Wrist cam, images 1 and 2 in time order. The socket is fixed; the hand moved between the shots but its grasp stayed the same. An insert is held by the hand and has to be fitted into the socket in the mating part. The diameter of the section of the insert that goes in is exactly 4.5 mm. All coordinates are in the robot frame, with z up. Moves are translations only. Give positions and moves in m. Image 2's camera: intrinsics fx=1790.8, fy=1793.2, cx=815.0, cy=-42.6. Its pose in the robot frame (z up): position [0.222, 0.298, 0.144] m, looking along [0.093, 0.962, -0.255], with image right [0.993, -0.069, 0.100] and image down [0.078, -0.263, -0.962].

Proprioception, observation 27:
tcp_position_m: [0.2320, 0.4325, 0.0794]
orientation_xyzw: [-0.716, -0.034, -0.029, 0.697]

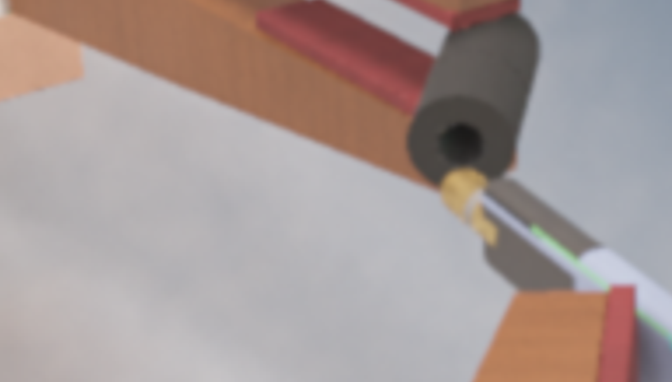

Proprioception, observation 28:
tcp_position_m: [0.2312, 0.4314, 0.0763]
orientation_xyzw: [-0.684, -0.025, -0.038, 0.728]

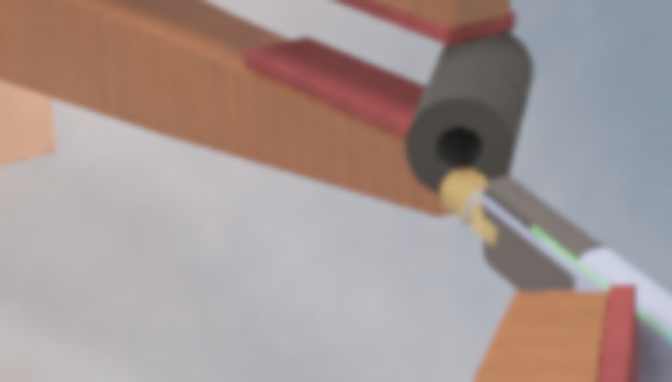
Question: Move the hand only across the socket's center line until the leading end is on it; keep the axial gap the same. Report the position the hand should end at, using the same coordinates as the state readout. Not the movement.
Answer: [0.2307, 0.4314, 0.0780]
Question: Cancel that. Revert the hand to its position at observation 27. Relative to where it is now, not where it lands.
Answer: [0.0008, 0.0011, 0.0031]
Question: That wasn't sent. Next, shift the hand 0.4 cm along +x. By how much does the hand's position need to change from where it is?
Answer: [0.0040, 0.0000, 0.0000]
